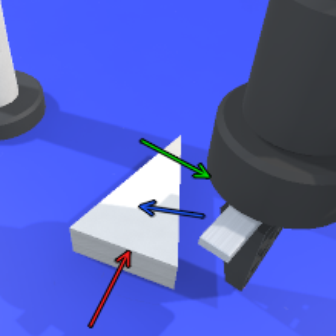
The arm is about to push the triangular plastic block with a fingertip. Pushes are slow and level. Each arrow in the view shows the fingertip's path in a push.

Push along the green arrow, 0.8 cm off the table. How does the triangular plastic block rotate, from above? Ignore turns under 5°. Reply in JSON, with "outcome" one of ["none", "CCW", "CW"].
{"outcome": "CW"}

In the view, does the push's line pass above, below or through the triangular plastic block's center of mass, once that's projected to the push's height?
Above it

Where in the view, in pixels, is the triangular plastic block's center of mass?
(143, 216)

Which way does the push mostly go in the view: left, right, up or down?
right

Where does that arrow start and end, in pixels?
From (141, 140) to (208, 176)
